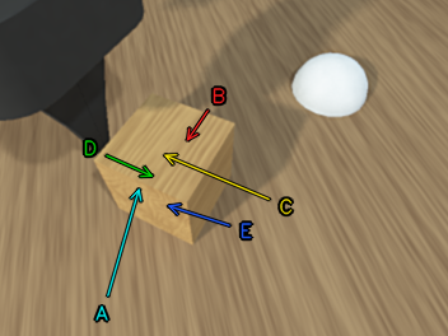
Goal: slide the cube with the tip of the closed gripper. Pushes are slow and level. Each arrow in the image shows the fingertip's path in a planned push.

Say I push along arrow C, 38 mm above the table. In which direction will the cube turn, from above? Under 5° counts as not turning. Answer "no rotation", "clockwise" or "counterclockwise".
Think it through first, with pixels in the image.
The push goes from [269, 199] to [165, 155].
In the image, it goes mostly left.
The center of mass is at [172, 169]. Projected to the push's height, it's at [170, 157].
The push's line passes through the center of mass.
Pushing left, through the center of mass, slides it with almost no turn.
Answer: no rotation
